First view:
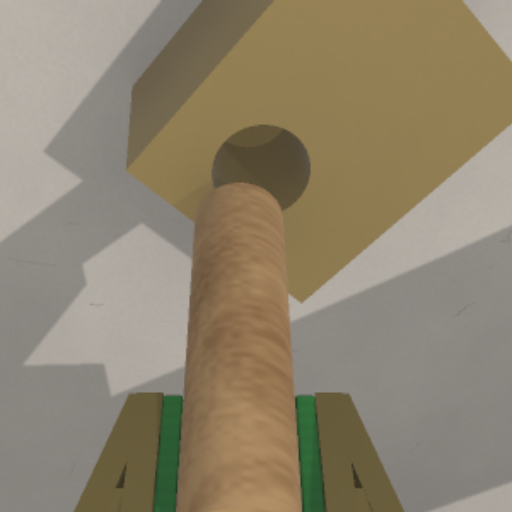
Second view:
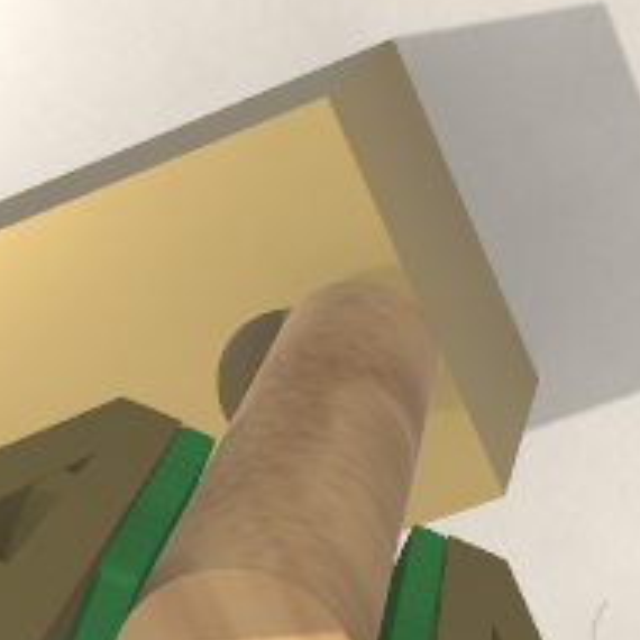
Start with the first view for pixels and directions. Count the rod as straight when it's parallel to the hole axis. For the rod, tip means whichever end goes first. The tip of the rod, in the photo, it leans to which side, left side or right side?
right

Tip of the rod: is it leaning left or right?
Right.

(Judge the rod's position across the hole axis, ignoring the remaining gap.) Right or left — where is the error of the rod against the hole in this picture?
Left

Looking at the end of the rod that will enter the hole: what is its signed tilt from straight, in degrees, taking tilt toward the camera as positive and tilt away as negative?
3°

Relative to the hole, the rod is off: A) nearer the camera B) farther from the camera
B

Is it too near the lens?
No

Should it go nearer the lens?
Yes
